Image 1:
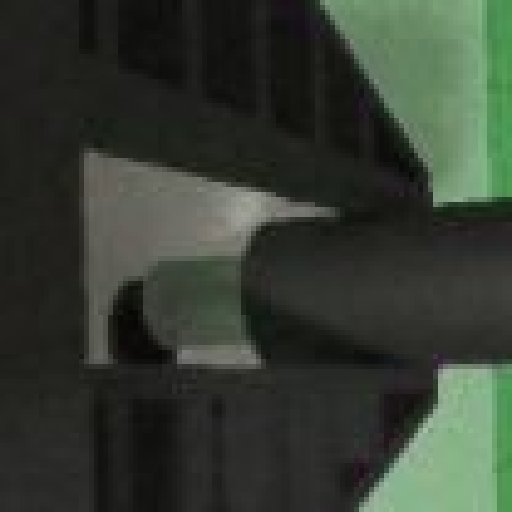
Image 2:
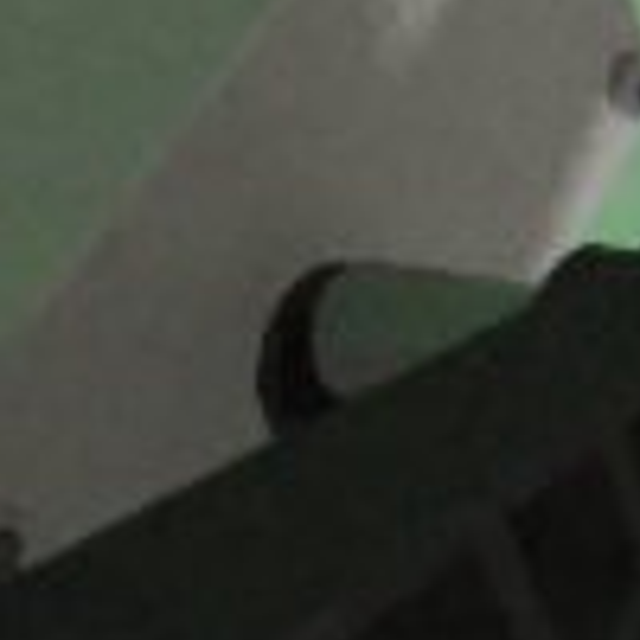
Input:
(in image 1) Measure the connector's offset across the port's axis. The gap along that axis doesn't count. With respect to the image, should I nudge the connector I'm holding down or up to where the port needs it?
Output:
down
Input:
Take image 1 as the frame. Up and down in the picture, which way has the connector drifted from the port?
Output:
Up
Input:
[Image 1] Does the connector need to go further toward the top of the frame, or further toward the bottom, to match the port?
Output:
Further toward the bottom
